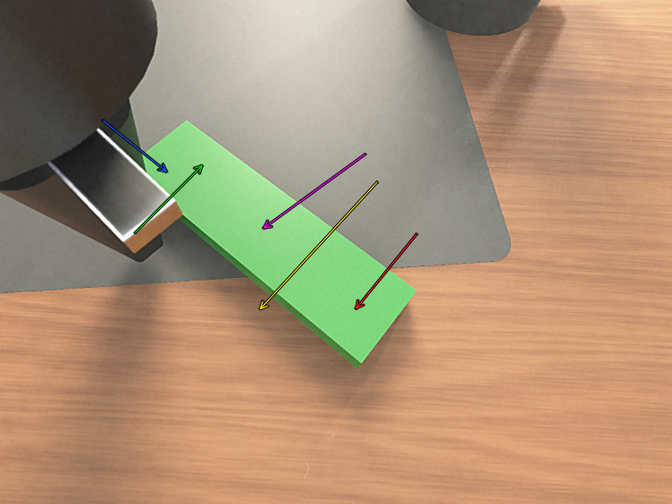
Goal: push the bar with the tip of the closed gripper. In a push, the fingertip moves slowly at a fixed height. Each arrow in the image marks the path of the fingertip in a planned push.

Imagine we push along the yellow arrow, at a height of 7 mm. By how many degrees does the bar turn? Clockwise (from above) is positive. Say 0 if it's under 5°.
39
